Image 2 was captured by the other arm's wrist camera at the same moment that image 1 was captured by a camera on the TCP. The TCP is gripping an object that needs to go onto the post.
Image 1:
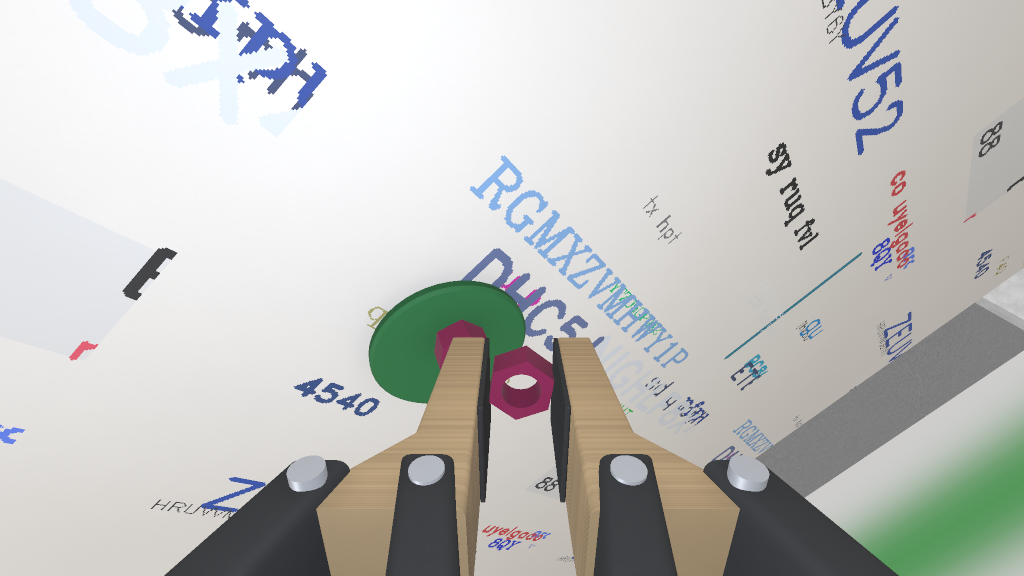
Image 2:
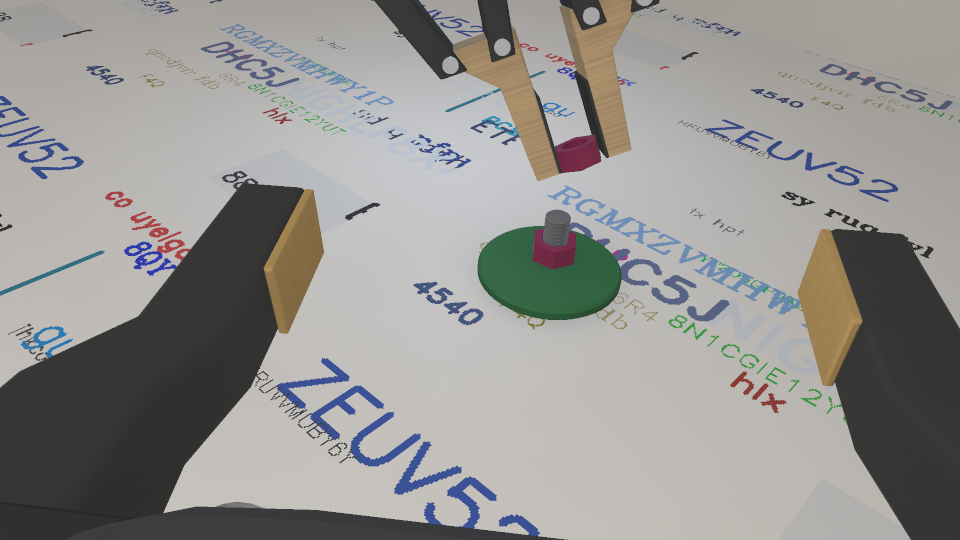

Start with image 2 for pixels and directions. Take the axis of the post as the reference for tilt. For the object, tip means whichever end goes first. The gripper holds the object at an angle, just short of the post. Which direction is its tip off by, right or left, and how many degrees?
Right, 23.5 degrees
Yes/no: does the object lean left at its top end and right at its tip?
yes
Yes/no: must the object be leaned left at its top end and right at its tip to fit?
no
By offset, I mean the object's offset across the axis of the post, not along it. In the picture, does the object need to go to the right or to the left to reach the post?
It needs to go to the left.
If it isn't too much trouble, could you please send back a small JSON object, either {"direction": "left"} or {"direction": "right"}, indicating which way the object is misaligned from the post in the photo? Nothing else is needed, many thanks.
{"direction": "right"}
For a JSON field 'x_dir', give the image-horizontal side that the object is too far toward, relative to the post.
right
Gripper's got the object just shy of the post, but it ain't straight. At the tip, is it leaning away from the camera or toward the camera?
Toward
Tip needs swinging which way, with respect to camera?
Away from the camera.
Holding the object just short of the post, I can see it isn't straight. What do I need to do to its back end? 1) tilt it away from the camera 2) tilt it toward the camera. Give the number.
2
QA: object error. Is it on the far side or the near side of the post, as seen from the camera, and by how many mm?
Far side, 13.4 mm
